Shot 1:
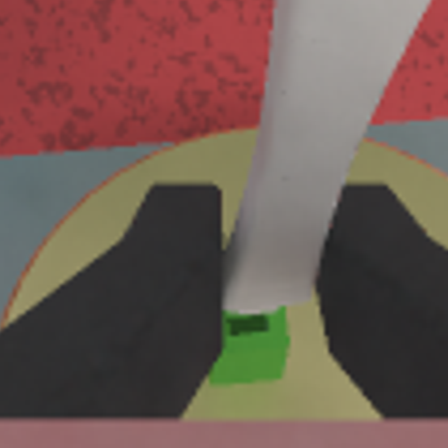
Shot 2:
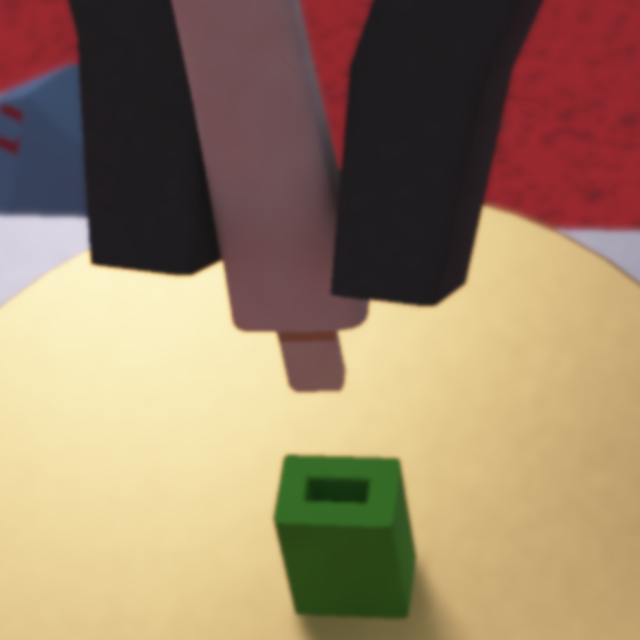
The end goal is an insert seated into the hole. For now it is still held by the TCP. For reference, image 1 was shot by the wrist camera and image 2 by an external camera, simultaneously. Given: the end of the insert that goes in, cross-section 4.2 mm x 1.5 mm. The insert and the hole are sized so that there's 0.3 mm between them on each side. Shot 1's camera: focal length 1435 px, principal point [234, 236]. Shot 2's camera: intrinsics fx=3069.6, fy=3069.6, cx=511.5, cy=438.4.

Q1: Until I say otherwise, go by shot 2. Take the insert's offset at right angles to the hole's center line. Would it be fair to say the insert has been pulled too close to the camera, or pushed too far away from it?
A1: pushed

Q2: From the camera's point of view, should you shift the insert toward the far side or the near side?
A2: The near side

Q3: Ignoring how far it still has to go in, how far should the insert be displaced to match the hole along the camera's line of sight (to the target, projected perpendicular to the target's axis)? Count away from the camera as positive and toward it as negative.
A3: -1.9 mm

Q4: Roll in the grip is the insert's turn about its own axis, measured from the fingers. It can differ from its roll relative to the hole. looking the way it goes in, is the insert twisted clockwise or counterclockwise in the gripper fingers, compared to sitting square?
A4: counterclockwise

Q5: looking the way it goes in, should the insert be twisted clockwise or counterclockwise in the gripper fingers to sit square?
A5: clockwise

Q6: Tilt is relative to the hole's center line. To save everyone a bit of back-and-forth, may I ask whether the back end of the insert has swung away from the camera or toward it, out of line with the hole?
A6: Away
